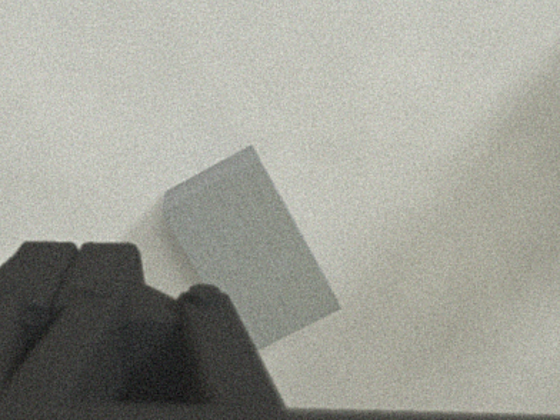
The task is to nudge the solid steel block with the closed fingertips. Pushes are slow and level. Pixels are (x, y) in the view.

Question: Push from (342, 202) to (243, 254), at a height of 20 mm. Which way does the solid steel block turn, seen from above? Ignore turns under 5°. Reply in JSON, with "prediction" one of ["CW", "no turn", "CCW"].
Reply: {"prediction": "no turn"}
